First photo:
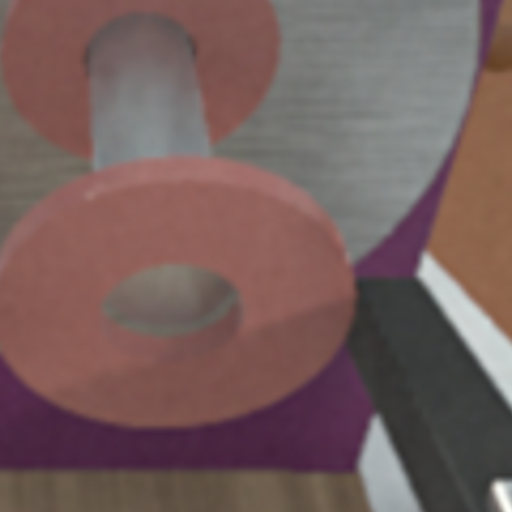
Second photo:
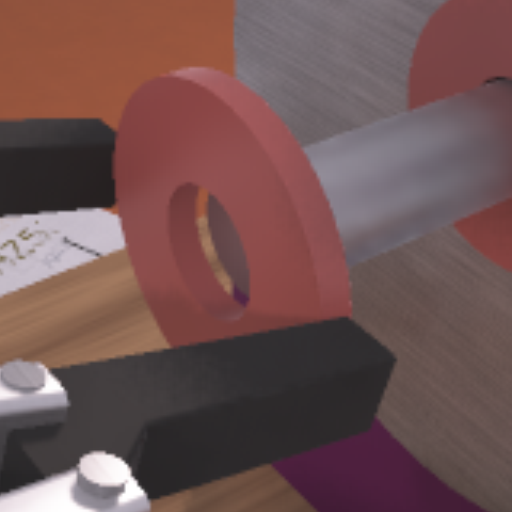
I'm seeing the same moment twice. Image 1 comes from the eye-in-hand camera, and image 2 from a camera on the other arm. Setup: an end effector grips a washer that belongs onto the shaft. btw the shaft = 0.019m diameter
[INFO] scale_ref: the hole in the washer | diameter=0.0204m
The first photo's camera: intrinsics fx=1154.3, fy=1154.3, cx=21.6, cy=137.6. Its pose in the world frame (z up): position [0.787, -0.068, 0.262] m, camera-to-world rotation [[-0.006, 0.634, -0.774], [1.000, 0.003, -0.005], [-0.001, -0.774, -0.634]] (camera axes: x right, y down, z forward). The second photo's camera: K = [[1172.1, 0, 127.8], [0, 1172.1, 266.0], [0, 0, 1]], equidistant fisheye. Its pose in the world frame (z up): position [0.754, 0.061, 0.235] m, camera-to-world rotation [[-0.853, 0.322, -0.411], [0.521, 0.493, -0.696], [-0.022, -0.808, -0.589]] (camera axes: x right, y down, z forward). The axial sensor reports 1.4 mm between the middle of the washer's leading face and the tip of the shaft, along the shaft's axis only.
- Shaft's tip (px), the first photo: [167, 282]
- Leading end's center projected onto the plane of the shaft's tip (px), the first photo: [167, 282]
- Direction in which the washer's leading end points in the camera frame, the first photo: [0.01, -0.63, 0.77]
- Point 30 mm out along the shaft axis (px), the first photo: [189, 458]
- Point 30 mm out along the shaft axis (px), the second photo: [58, 310]
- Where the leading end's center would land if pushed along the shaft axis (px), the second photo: [244, 238]
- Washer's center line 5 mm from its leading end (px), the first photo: [171, 315]
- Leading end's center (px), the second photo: [236, 241]
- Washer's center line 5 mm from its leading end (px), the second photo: [207, 252]
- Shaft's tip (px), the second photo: [244, 238]
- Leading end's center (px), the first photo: [168, 289]
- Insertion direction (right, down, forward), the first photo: [0.01, -0.63, 0.77]
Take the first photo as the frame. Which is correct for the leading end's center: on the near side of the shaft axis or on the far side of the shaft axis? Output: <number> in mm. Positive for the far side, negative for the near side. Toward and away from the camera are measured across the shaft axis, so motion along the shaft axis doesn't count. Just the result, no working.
0
